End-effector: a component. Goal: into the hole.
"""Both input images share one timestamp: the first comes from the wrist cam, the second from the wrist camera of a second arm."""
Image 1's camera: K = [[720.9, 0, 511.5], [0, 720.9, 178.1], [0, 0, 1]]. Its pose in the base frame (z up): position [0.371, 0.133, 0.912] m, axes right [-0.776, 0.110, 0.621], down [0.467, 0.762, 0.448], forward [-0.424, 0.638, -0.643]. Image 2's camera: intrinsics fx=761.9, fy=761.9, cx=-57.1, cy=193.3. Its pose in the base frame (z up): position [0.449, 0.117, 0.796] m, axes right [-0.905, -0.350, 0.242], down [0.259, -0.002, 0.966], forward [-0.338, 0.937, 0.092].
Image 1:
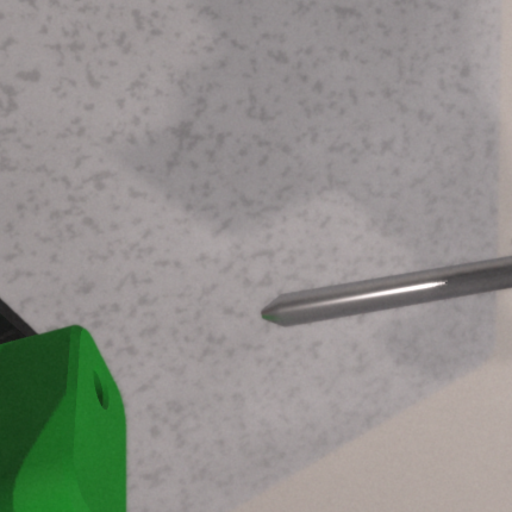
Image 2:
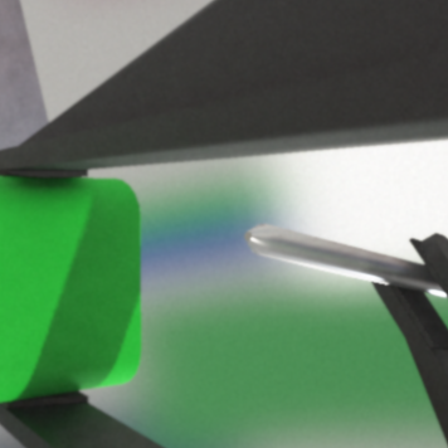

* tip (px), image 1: [262, 314]
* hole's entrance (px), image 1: [101, 387]
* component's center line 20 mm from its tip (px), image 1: [392, 292]
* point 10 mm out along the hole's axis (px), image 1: [172, 365]
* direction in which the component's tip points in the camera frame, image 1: [-0.98, 0.15, -0.16]
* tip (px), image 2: [248, 236]
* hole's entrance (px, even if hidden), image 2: [99, 226]
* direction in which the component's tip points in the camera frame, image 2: [-0.88, -0.19, -0.43]
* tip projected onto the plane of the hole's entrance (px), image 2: [131, 240]
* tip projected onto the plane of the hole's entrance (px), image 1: [84, 365]

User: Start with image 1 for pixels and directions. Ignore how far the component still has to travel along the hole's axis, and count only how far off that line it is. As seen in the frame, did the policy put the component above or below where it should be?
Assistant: Above

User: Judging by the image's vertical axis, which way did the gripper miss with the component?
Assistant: Up

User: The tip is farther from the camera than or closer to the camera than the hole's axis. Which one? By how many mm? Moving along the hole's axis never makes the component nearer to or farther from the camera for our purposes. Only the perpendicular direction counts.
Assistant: 6.4 mm closer

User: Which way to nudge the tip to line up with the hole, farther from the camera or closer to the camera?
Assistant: farther

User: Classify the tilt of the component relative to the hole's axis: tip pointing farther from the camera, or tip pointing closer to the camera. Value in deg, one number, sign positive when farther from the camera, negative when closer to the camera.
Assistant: 8.9

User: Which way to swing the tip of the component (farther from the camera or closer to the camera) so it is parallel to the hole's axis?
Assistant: closer

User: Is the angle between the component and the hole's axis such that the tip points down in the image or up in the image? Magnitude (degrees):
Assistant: 6.7° up

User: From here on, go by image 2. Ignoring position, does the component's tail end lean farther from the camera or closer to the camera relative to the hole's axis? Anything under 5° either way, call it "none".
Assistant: none
